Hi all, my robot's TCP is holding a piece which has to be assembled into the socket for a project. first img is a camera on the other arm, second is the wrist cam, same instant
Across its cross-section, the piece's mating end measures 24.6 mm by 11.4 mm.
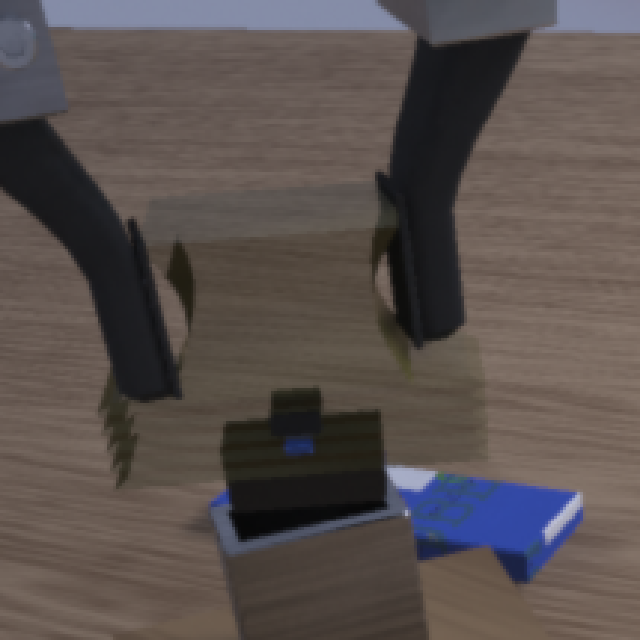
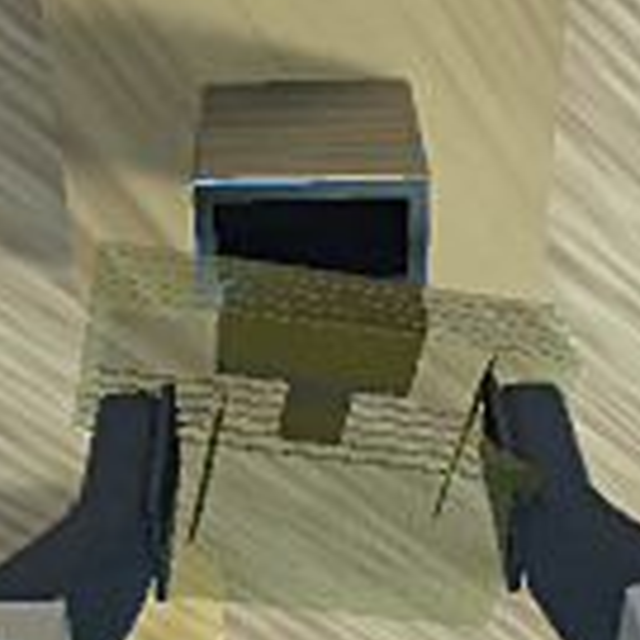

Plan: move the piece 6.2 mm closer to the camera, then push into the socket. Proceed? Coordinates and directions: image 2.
Not yet. Swing the piece's tail end 2.6° left, pivoting on its tip. Turn it 12.8° counterclockwise, as seen from its tail end. Then make that move, and guide it straight in.
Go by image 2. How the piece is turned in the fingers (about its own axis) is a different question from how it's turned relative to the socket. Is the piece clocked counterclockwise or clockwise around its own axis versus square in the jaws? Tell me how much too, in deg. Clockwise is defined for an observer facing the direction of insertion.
12.8° clockwise
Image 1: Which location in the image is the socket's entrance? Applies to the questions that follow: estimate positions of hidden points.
(307, 509)
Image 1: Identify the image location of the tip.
(310, 490)
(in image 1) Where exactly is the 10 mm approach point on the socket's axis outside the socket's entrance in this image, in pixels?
(296, 453)
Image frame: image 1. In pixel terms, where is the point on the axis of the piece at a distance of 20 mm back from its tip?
(292, 367)
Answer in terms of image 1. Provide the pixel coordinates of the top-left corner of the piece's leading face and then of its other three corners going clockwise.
(239, 481), (382, 469), (384, 499), (235, 512)
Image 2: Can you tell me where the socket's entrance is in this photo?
(311, 239)
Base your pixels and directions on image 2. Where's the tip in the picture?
(316, 305)
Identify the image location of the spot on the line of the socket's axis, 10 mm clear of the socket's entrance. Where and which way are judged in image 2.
(313, 280)
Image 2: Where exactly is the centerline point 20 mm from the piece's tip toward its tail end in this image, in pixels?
(328, 399)
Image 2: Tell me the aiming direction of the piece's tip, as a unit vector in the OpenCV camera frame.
[-0.06, -0.52, 0.85]
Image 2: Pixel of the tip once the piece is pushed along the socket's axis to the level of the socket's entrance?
(314, 279)
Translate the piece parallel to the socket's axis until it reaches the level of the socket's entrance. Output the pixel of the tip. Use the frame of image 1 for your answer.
(317, 525)
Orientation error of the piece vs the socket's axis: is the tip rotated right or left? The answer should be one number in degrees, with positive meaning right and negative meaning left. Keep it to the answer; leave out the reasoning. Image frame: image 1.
-2.6
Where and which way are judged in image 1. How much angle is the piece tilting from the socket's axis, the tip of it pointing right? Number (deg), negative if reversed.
-2.6
